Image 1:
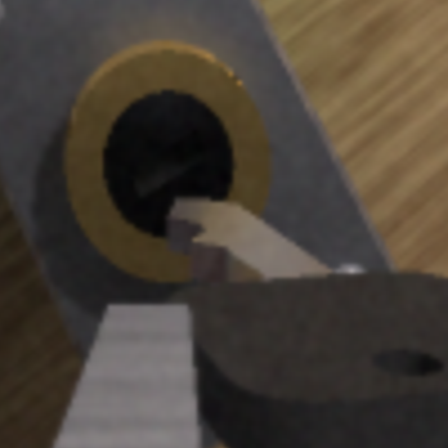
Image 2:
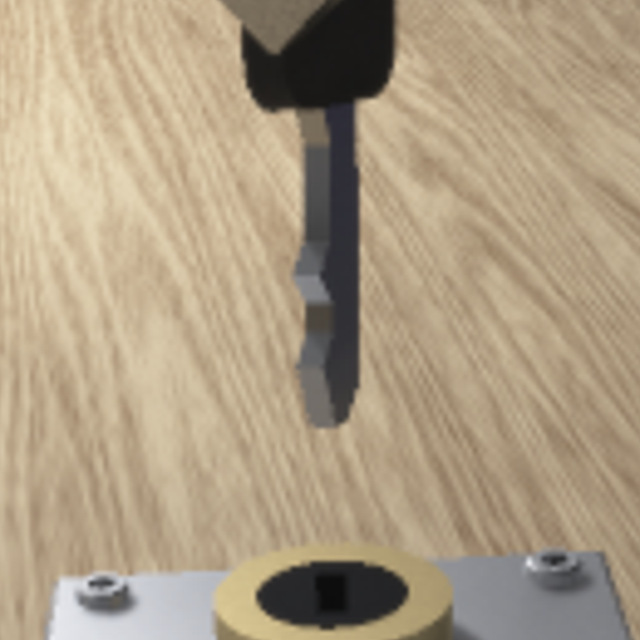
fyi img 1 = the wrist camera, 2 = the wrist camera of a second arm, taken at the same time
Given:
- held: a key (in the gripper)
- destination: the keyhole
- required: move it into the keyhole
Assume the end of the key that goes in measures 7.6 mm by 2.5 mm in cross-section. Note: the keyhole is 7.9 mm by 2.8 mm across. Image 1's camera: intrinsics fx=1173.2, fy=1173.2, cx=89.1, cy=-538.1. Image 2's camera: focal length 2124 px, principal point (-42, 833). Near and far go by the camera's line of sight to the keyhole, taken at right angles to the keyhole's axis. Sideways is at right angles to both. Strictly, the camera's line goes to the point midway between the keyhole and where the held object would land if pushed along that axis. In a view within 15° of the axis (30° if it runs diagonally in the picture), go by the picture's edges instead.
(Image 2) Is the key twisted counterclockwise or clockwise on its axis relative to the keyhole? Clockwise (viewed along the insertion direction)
clockwise

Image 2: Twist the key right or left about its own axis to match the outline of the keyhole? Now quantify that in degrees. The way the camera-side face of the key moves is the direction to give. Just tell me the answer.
right, 28 deg

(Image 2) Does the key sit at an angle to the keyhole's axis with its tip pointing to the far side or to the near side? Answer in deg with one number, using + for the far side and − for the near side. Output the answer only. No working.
-11

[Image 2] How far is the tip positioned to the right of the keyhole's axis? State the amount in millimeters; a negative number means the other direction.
-0.1
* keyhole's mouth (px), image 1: (168, 163)
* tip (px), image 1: (187, 215)
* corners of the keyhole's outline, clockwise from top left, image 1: (128, 170), (195, 129), (208, 156), (141, 197)
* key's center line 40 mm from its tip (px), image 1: (385, 379)
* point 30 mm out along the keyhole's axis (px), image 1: (207, 277)
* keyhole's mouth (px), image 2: (332, 593)
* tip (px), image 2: (327, 424)
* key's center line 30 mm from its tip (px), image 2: (322, 56)
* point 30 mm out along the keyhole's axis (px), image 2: (325, 268)
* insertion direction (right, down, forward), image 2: [0.11, 0.84, 0.53]
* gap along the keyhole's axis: 16.2 mm
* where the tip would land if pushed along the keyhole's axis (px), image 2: (331, 593)
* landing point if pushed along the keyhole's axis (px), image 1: (169, 162)
